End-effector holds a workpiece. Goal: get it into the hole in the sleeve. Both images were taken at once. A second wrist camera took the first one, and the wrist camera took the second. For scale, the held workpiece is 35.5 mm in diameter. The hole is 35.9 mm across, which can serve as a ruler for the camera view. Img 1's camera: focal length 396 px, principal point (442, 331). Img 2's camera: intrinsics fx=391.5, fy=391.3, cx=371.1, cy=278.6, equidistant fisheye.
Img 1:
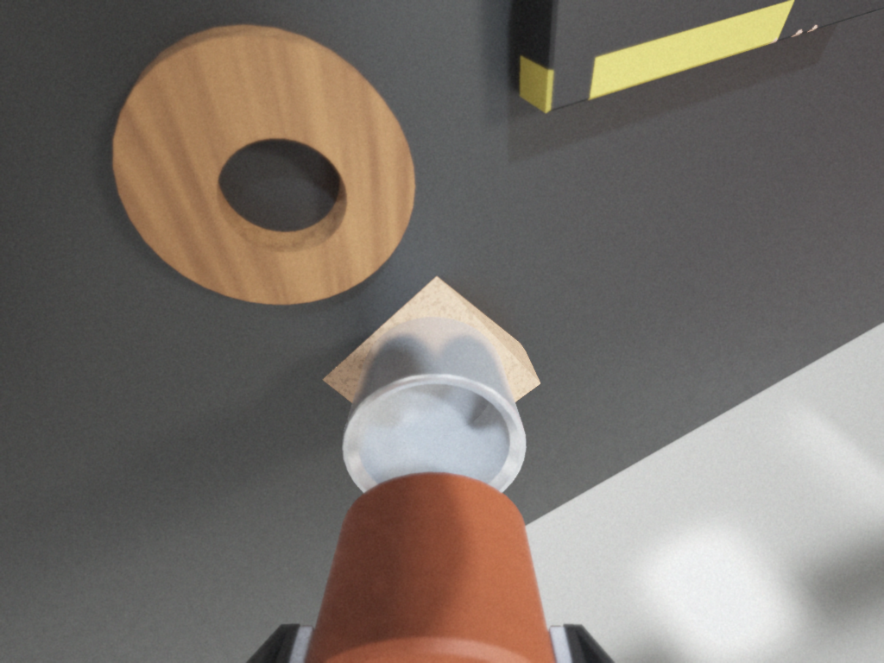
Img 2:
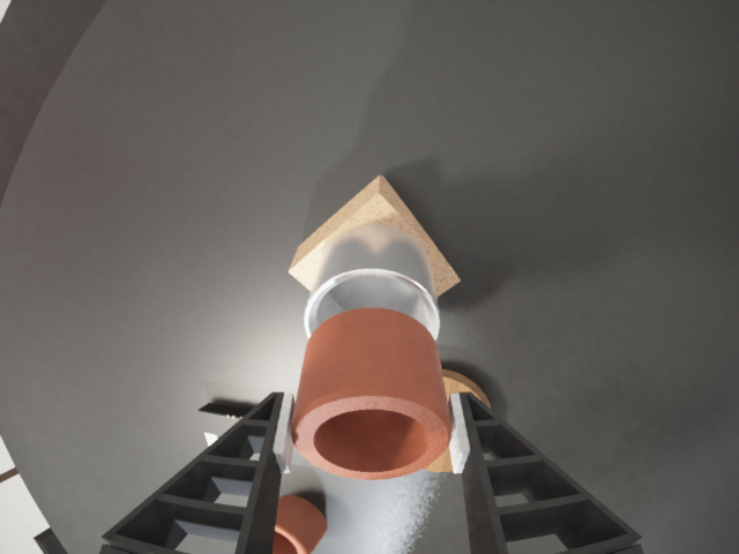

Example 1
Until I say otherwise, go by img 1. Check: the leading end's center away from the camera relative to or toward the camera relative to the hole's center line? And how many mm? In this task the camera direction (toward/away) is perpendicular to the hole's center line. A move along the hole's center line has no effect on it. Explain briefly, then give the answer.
Img 1: leading end at (433, 540), hole at (434, 453)
Img 2: leading end at (371, 361), hole at (372, 328)
Let g be the gap along the axis, d the offset away from img 1's camera, and s the offset to the right in img 1
s ≈ -0.5 mm
In img 1 it looks 16.0 mm out along the axis: 0.68 g + 0.74 d = 16.0
In img 2 it looks 8.7 mm out along the axis: 0.64 g - 0.77 d + 0.03 s = 8.7
Solving: g = 18.8 mm, d = 4.3 mm
So: Away, 4.3 mm
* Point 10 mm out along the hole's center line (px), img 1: (435, 487)
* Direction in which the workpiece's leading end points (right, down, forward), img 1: [0.00, -0.43, 0.90]
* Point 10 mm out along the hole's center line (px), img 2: (370, 350)
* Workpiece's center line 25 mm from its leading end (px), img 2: (371, 439)
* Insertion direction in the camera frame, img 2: [0.03, -0.53, 0.84]
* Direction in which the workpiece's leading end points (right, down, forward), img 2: [0.00, -0.53, 0.85]
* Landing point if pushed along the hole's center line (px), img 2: (373, 317)
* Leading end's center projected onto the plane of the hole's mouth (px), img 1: (432, 468)
